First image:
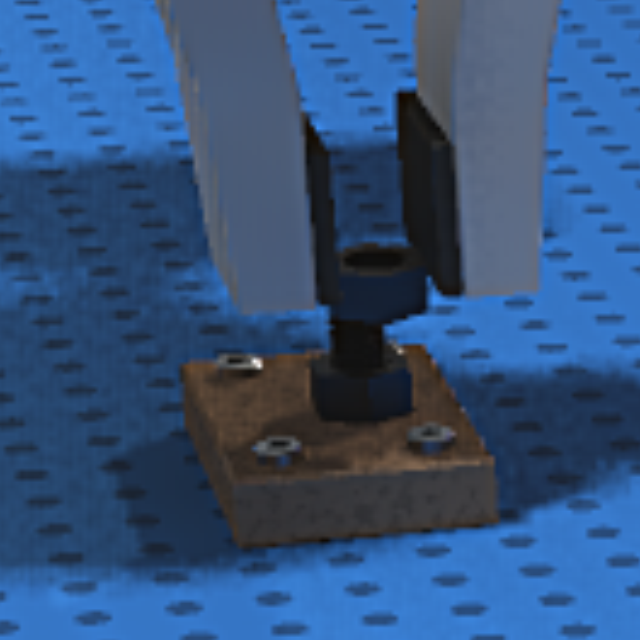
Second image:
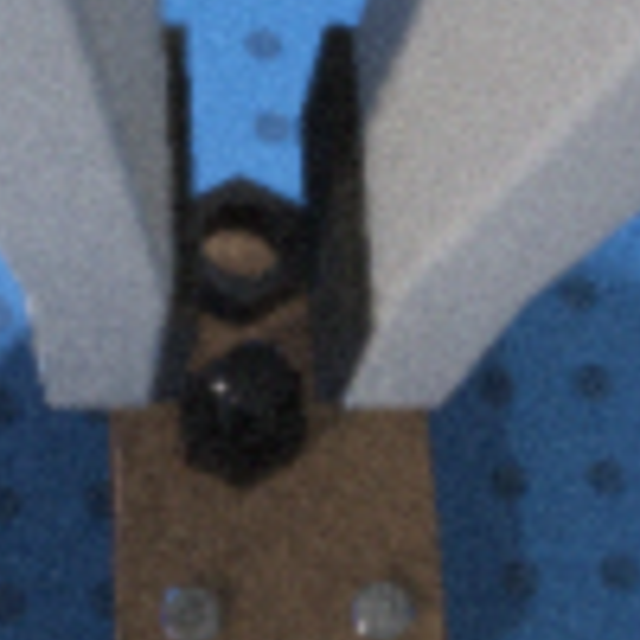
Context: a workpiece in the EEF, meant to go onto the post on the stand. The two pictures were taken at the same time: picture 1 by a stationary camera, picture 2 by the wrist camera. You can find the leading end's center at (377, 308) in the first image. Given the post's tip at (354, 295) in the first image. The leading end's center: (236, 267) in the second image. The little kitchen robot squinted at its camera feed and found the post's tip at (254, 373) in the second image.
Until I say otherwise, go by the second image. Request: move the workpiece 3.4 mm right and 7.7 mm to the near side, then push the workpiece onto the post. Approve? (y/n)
No. Swing the workpiece's tail end 2 degrees to the near side, pivoting on its leading end. Then make that move, and slide it straight on.
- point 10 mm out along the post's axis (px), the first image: (347, 200)
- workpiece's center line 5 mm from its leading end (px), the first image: (374, 260)
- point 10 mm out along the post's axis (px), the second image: (270, 321)
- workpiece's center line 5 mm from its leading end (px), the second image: (243, 237)
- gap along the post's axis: 1.1 mm
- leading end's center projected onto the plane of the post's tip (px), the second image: (235, 273)
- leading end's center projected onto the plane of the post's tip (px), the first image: (378, 318)
